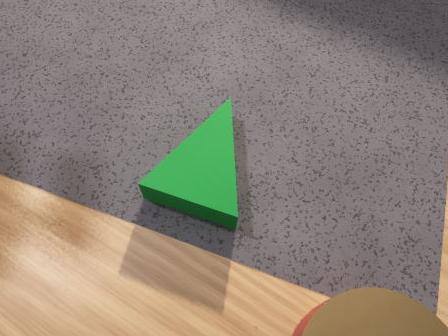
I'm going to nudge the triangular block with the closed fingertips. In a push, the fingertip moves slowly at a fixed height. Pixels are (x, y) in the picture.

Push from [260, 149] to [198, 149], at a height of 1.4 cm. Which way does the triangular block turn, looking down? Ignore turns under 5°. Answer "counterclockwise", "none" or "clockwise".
counterclockwise
